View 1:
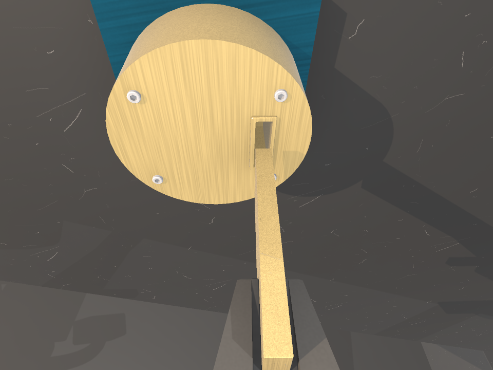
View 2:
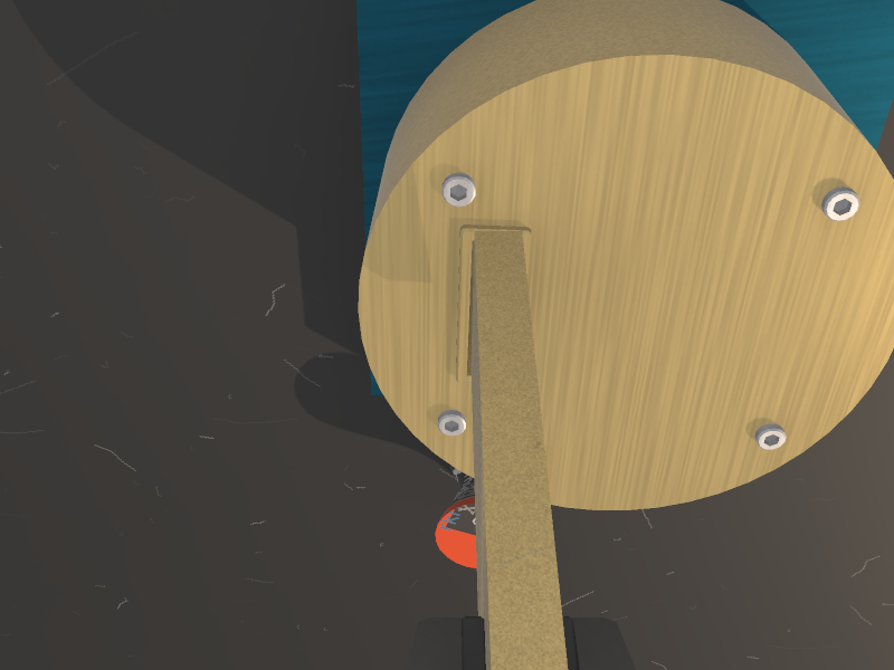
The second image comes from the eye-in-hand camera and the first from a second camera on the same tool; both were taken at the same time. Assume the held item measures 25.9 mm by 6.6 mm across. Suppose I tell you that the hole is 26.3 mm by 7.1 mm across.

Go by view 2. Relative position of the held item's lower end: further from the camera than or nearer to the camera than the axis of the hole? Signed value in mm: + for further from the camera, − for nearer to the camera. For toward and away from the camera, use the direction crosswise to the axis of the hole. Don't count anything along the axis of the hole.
-8

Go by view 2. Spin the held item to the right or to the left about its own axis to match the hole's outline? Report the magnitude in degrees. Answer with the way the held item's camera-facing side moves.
right, 1°

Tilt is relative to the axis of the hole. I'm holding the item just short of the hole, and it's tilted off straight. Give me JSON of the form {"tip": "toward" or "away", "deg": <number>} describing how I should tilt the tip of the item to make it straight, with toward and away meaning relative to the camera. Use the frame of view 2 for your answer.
{"tip": "away", "deg": 6}

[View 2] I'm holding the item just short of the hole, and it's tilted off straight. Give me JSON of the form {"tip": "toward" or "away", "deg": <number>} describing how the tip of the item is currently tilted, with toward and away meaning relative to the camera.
{"tip": "toward", "deg": 6}

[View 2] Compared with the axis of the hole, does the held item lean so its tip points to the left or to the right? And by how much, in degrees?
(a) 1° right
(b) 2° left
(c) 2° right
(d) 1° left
b

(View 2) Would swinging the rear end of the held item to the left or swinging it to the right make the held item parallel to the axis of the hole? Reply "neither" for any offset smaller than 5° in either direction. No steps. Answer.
neither
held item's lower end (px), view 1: (262, 172)
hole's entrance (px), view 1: (262, 146)
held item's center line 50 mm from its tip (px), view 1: (268, 270)
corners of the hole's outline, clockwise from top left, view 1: (255, 121), (272, 121), (268, 167), (253, 167)
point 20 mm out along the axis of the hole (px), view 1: (266, 178)
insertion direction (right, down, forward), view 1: [-0.04, -0.74, 0.67]
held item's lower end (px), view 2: (494, 302)
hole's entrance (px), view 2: (491, 312)
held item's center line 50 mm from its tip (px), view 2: (512, 598)
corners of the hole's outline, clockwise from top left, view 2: (472, 240), (518, 242), (508, 377), (466, 375)
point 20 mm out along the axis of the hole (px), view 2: (490, 391)
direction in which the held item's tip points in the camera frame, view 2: [0.00, -0.67, 0.75]
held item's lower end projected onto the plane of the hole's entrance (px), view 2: (495, 271)
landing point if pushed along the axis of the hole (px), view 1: (260, 159)
